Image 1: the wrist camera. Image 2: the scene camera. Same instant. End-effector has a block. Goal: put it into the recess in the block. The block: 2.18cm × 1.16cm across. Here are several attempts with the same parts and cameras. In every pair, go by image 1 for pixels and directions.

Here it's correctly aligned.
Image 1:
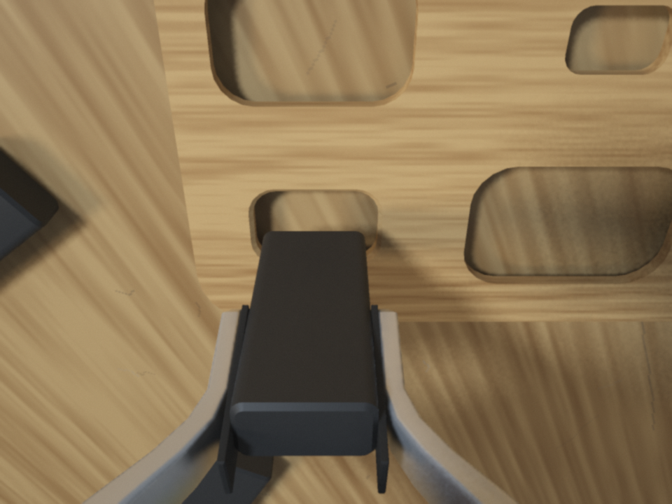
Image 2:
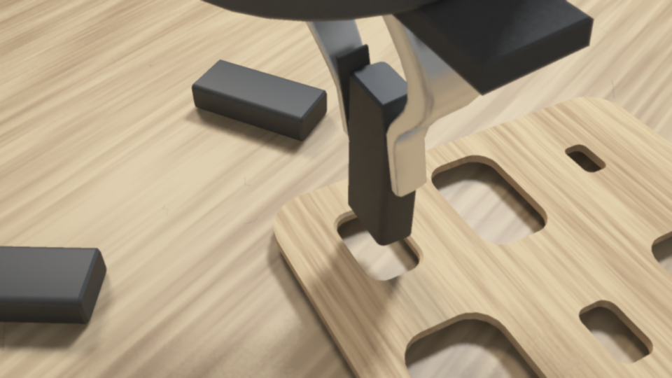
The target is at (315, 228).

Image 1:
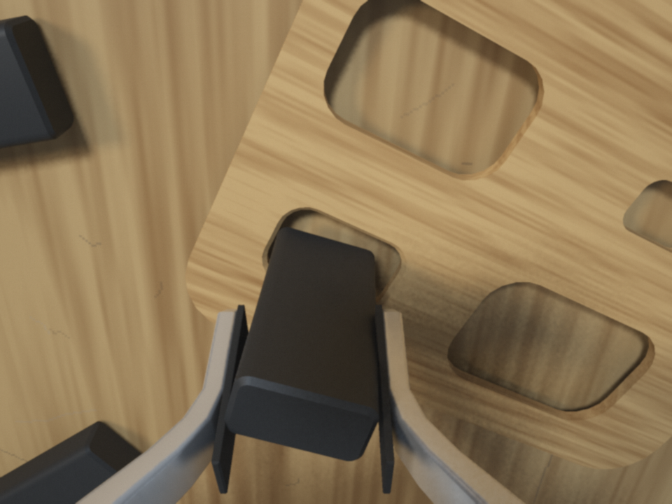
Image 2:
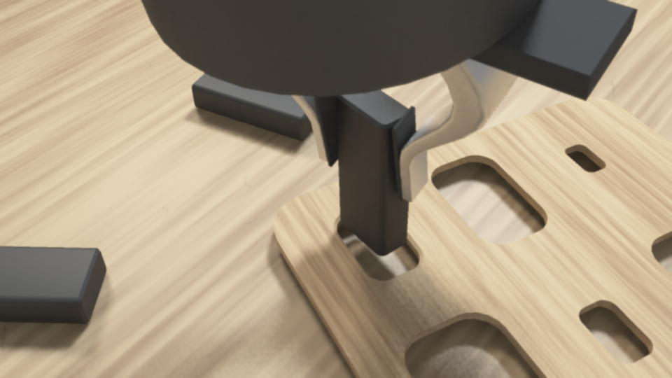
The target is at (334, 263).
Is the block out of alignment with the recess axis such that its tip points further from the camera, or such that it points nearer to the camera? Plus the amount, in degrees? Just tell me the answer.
further, 1.2°
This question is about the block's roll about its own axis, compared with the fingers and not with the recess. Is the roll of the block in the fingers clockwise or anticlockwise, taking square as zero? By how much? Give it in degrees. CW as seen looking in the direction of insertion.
clockwise, 16.6°

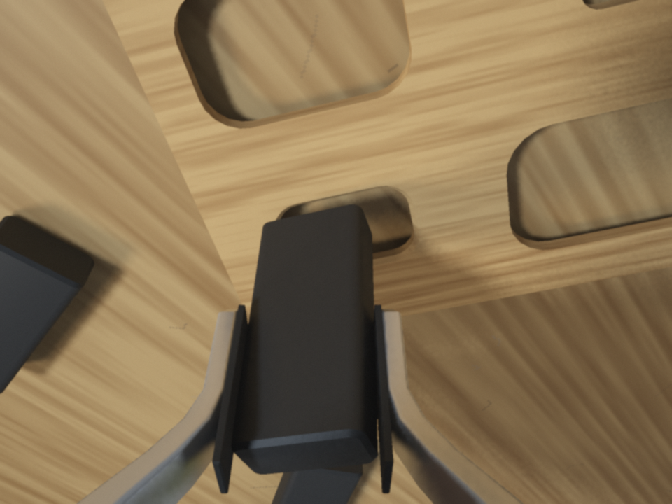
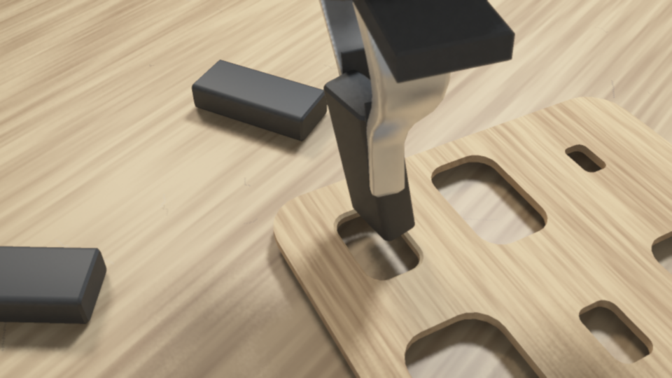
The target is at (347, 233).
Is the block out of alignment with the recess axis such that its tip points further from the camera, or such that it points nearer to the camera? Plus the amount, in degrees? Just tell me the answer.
nearer, 10.3°
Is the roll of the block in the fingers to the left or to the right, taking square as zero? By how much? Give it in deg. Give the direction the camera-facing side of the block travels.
left, 17.5°

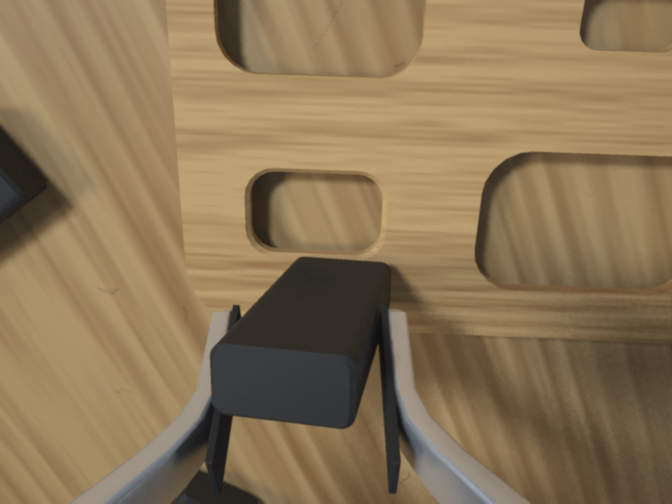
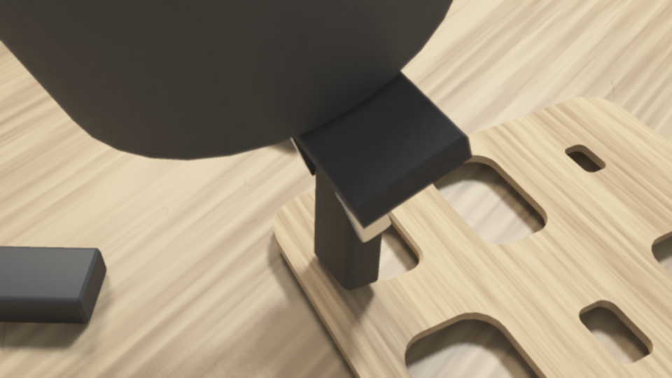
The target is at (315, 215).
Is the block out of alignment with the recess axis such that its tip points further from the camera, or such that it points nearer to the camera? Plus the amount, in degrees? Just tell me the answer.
further, 6.3°
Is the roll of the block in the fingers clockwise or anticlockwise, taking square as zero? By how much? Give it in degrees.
clockwise, 1.0°
